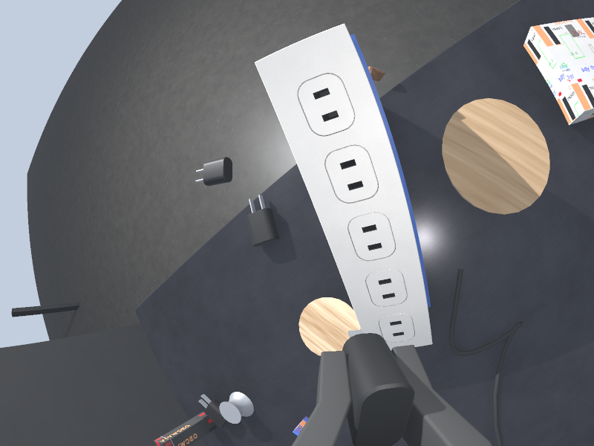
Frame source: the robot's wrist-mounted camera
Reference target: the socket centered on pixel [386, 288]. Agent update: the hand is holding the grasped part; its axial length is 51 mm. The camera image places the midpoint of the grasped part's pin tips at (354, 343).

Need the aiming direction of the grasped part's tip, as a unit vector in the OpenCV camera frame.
[0.00, -0.10, 0.99]
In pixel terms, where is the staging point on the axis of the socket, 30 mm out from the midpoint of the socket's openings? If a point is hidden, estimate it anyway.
(386, 321)
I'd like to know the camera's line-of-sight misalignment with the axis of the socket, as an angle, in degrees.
40°
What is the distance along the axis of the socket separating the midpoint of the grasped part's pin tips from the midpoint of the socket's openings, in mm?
64.4 mm
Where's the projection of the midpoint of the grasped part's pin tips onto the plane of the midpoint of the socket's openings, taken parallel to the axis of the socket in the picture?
(364, 263)
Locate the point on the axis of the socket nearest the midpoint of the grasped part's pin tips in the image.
(383, 369)
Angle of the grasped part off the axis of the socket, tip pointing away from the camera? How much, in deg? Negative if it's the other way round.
+21
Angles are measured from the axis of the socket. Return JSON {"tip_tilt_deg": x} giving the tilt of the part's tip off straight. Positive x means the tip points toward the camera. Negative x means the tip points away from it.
{"tip_tilt_deg": -21}
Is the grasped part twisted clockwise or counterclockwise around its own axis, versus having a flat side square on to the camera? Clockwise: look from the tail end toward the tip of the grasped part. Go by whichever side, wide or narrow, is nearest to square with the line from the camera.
clockwise
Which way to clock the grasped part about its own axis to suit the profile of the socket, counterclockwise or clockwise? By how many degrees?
counterclockwise, 20°
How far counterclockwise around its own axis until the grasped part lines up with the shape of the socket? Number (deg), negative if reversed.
+20
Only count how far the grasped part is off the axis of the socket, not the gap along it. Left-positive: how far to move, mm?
-15.5 mm
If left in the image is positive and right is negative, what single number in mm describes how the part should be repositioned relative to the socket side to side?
-15.5 mm
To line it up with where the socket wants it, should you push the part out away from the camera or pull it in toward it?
Push out
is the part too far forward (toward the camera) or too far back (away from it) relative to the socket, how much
too far forward, 19.9 mm
